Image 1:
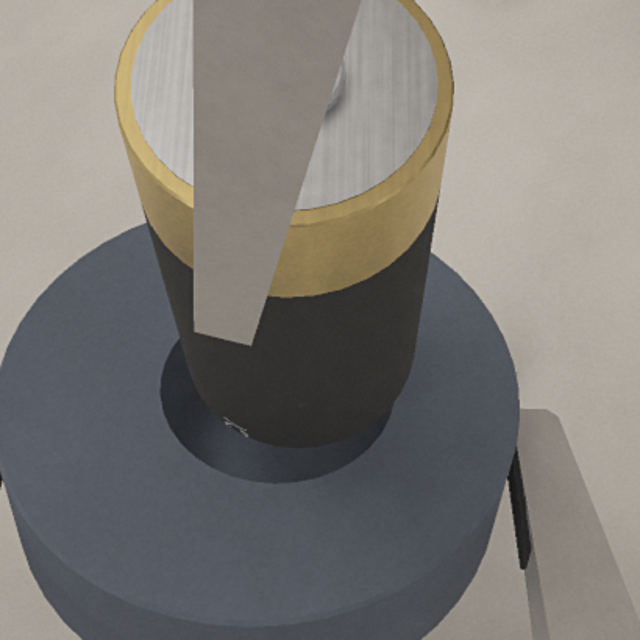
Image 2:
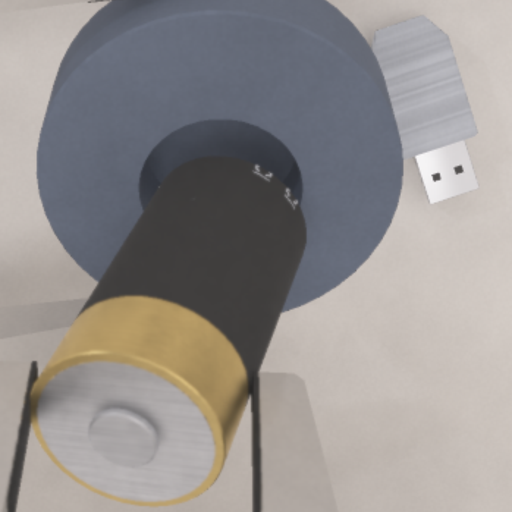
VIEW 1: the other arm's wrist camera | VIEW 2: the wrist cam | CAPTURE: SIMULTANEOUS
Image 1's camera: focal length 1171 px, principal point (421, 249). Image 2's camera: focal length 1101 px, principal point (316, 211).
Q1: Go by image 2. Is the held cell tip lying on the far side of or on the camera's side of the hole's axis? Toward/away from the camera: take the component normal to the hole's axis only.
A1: Far side

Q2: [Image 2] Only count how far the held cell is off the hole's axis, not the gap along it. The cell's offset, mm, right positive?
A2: 1 mm

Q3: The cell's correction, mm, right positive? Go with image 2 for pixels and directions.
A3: -1 mm

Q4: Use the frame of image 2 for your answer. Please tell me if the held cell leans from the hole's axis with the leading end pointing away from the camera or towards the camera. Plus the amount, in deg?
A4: 1.2° away

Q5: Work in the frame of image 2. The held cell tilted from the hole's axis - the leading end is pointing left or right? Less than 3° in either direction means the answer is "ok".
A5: Right

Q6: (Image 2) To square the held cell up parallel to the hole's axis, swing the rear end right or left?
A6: Right
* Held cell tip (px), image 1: (301, 339)
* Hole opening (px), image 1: (279, 382)
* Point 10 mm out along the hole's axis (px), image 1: (280, 328)
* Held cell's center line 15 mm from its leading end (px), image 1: (298, 281)
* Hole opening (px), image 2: (221, 190)
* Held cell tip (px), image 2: (229, 224)
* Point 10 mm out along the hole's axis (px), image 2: (221, 224)
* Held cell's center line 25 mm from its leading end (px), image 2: (184, 315)
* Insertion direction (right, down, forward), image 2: [-0.07, -0.55, 0.83]
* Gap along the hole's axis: 7 mm
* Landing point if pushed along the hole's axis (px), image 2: (229, 202)
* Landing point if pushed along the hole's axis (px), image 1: (300, 375)

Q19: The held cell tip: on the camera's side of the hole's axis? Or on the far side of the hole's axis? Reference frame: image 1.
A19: Far side
